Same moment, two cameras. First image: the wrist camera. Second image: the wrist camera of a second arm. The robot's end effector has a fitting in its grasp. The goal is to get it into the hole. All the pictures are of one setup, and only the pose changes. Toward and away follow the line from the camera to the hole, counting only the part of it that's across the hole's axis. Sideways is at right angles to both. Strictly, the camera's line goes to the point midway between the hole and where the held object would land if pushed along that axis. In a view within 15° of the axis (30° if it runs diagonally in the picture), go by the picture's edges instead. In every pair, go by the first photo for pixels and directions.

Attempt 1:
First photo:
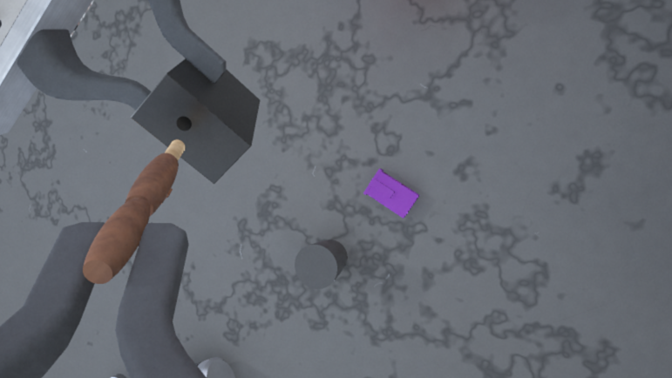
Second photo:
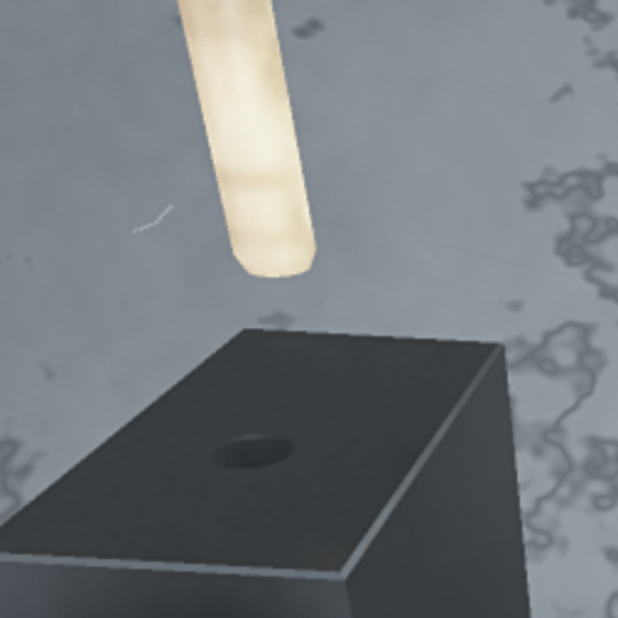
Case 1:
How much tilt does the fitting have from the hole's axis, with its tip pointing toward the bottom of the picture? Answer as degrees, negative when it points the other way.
0
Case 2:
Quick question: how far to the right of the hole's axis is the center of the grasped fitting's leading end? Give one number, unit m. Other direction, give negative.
0.000
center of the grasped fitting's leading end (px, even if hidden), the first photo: [178, 145]
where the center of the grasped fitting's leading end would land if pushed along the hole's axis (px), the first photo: [185, 134]
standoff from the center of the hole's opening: 0.009 m

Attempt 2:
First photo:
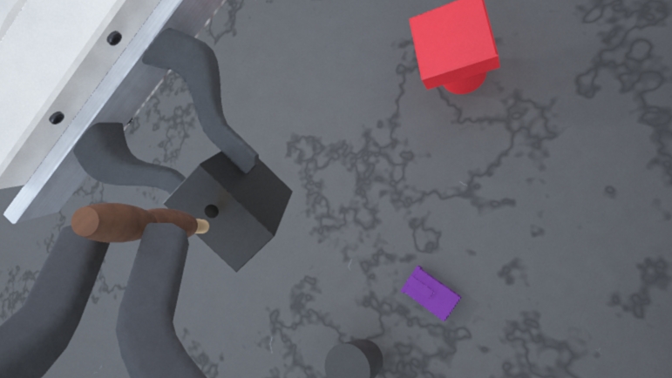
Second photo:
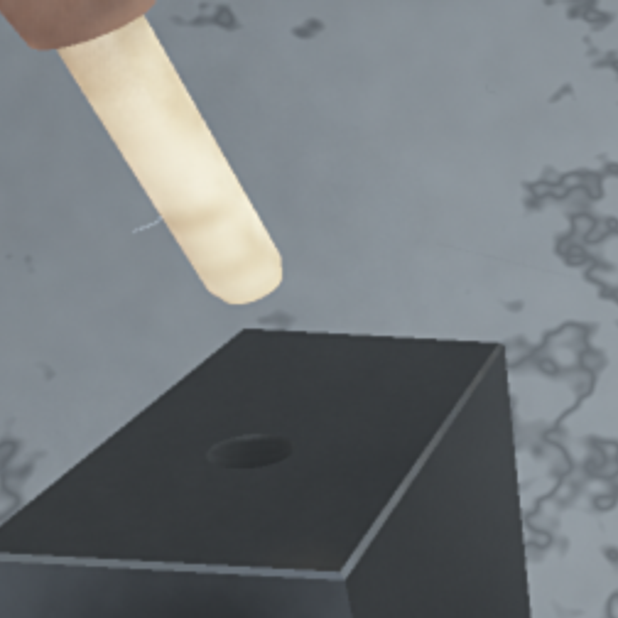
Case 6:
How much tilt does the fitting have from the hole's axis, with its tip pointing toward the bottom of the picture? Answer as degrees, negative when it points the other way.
+20
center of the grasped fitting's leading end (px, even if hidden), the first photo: [203, 226]
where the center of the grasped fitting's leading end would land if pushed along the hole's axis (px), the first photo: [211, 217]
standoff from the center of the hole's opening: 0.009 m

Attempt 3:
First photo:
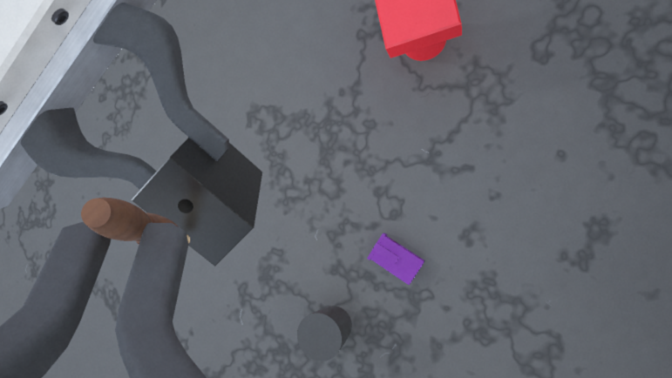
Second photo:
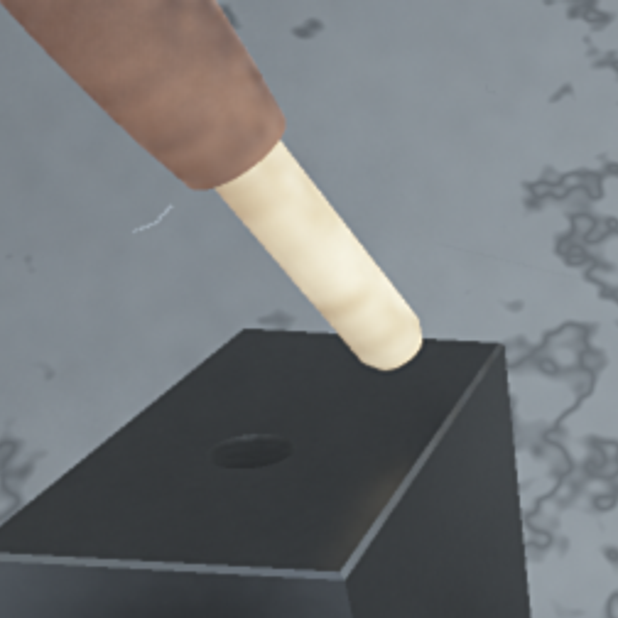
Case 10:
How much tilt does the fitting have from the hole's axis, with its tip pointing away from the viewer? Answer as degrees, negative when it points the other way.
+27
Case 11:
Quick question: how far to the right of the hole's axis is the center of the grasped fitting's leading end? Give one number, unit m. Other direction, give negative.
+0.004
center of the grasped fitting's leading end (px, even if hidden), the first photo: [183, 240]
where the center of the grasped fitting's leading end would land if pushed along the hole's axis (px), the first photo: [186, 234]
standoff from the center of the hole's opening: 0.004 m

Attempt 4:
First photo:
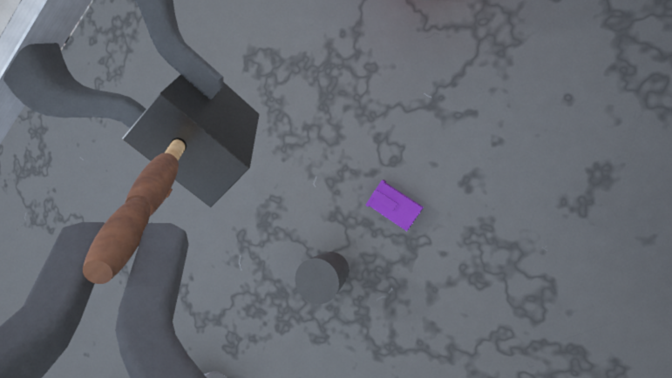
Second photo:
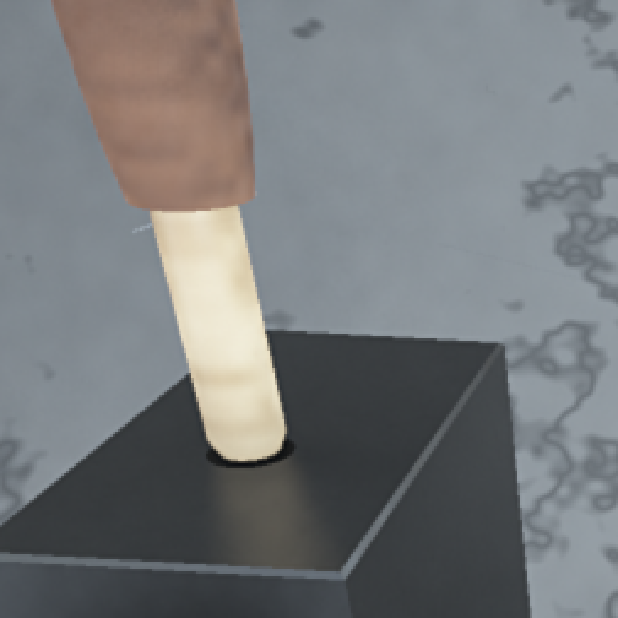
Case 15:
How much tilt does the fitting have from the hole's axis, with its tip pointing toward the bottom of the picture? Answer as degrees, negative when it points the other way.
0
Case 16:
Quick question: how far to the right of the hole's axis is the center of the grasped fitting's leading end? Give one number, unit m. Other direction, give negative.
0.000
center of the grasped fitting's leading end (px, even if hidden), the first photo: [178, 145]
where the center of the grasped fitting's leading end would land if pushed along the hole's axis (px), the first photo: [178, 145]
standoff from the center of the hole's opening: 0.000 m

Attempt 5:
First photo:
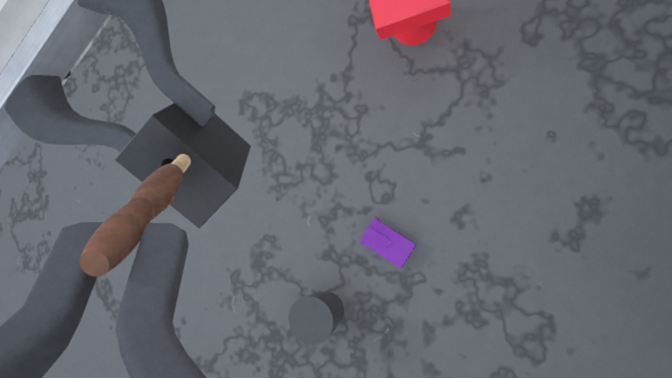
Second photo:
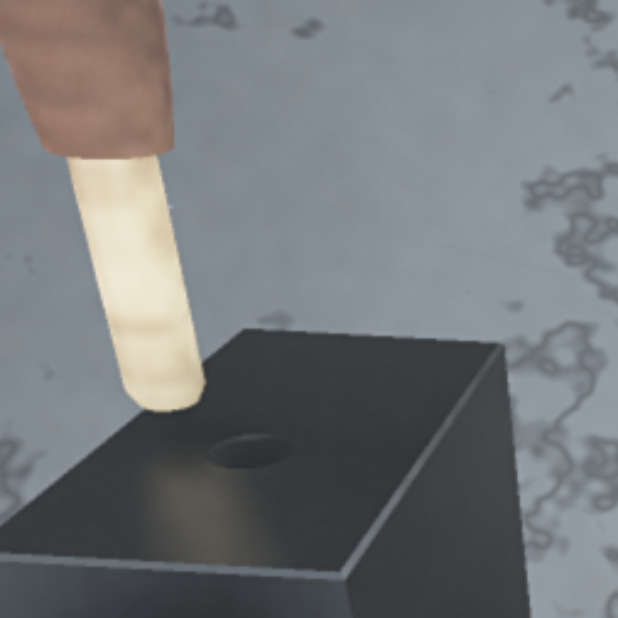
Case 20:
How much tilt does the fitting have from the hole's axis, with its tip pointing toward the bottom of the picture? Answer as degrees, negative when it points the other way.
-1
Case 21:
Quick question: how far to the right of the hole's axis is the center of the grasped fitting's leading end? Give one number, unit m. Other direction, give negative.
+0.005
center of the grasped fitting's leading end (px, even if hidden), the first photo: [184, 160]
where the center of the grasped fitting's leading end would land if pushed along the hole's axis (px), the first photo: [185, 158]
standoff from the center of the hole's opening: 0.002 m
